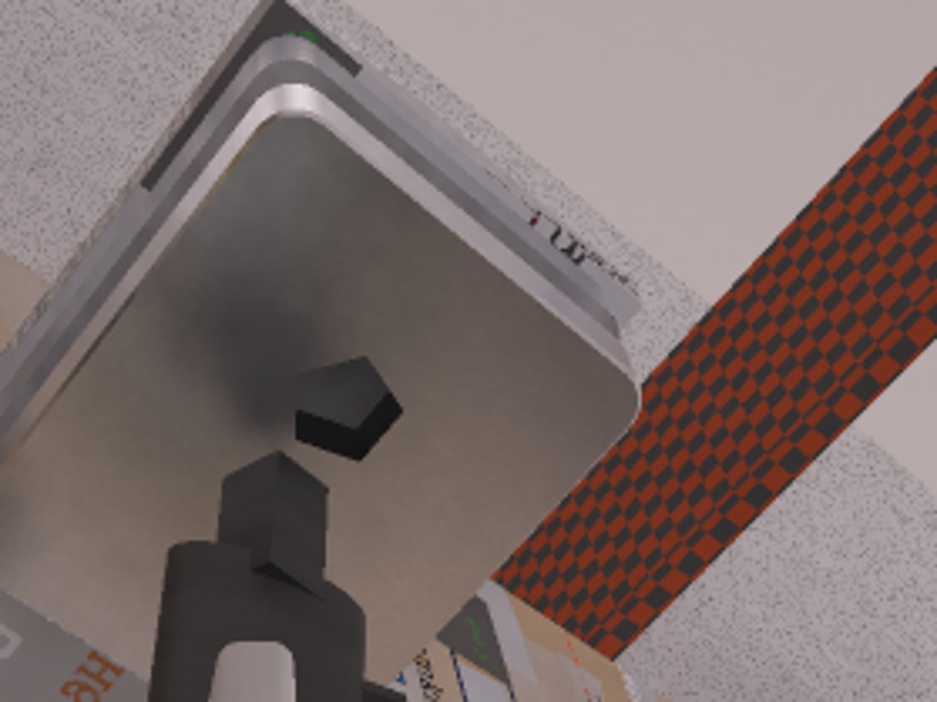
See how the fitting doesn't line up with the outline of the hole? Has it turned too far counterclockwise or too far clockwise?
counterclockwise

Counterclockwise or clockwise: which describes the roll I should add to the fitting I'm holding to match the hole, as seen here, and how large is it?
Clockwise, 16°.

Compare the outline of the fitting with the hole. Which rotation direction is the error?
Counterclockwise

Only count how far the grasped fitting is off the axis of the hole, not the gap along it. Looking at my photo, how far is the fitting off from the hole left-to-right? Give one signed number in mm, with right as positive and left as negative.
-6.7 mm

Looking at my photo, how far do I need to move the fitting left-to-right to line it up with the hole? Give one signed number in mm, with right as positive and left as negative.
+6.7 mm

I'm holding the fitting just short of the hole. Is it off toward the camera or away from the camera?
It's off away from the camera.

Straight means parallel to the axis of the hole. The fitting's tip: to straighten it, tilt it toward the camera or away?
Away, by 6°.

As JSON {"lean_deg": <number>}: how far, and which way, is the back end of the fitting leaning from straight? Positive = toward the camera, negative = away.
{"lean_deg": -6}

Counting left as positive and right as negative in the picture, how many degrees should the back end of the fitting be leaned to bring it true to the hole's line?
-4°

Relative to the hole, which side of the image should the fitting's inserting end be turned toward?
Left
